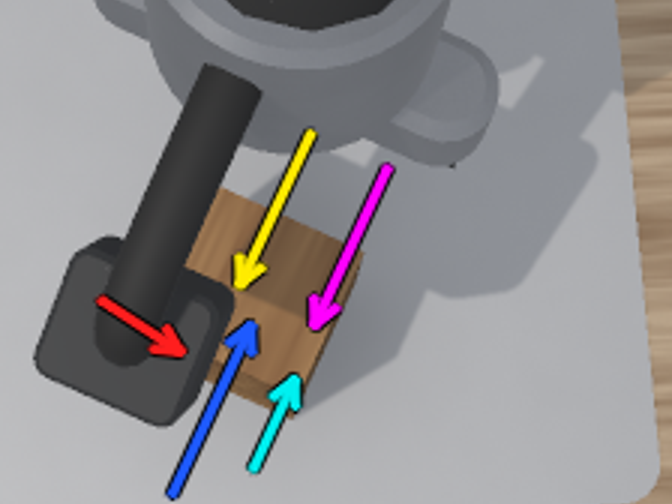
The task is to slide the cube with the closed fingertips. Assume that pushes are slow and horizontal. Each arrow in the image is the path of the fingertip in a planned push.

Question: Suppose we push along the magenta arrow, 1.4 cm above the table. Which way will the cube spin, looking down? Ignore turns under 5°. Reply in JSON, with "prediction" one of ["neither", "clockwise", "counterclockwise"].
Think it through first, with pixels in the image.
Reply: The push goes from (387, 168) to (315, 325).
In the image, it goes mostly down.
The center of mass is at (256, 306). Projected to the push's height, it's at (255, 310).
The push's line passes right of the center of mass.
Pushing down, right of the center of mass, turns it clockwise.
Answer: {"prediction": "clockwise"}
